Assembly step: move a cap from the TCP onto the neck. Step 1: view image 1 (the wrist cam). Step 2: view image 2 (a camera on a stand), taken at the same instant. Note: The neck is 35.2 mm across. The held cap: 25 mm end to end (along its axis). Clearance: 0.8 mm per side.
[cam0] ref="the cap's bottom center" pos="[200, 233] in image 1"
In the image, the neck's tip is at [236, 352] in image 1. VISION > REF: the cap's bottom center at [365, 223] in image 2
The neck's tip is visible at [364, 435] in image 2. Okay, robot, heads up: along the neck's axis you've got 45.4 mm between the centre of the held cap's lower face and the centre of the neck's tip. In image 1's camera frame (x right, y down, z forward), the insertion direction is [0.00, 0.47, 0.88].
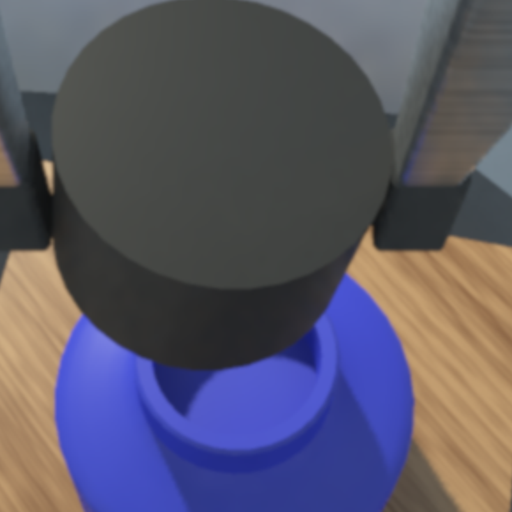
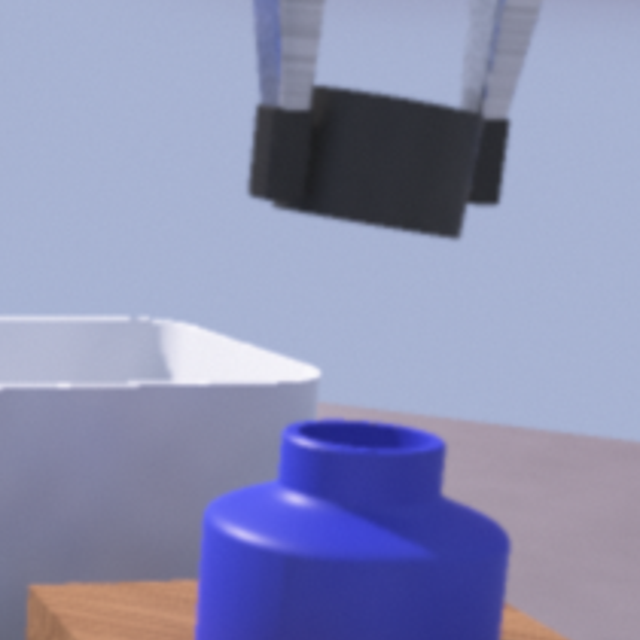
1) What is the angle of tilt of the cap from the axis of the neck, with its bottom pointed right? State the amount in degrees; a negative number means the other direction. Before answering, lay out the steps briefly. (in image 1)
Bottom at [200, 233]
20 mm back along its center line: [218, 156]
If it were straight, that would be at [198, 154]
The difference has a component of 20.2 px right
At about 8.42 px/mm, that's 20.2 / 8.42 = 2.4 mm
Its top leans asin(2.4 / 20) = 7° that way, so its bottom points left
=> -7
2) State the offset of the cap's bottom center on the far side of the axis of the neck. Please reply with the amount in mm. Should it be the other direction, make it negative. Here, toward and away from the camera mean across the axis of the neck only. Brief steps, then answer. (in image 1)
Image 1: bottom at [200, 233], neck at [236, 352]
Image 2: bottom at [365, 223], neck at [364, 435]
Let g be the gap along the axis, d the offset away from image 1's camera, and s the offset to the right in image 1
s ≈ -5.7 mm
In image 1 it looks 15.6 mm out along the axis: 0.38 g + 0.93 d + 0.04 s = 15.6
In image 2 it looks 43.7 mm out along the axis: 0.98 g + 0.15 d + 0.11 s = 43.7
Solving: g = 45.5 mm, d = -1.6 mm
=> -1.6
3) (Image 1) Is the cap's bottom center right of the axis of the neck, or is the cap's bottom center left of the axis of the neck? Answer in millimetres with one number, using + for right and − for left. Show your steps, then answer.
Bottom at [200, 233], neck at [236, 352]
Gap along the axis ≈ 45.4 mm
Pushed straight on, it lands at [202, 359]
Its miss has a component of 33.8 px left
Scale that way ≈ 5.93 px/mm
Offset = 33.8 / 5.93 = 5.7 mm
=> -5.7
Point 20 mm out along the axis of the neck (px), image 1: [238, 303]
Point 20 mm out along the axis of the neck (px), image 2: [372, 343]
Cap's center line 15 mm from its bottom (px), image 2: [379, 150]
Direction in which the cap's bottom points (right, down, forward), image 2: [-0.17, 0.97, 0.17]
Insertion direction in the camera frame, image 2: [-0.06, 0.97, 0.23]
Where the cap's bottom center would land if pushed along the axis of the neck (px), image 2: [346, 437]
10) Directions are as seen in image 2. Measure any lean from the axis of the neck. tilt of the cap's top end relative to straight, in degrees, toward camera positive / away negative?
-4°
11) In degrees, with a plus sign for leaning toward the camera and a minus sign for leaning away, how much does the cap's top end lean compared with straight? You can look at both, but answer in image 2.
-4°
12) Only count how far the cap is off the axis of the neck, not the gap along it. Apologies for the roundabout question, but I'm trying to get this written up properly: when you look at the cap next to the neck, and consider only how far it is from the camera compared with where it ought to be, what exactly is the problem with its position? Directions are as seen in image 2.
It's too close to the camera
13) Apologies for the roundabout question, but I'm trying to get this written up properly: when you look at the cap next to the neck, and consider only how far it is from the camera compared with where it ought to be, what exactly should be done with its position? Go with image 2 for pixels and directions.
Move it farther from the camera
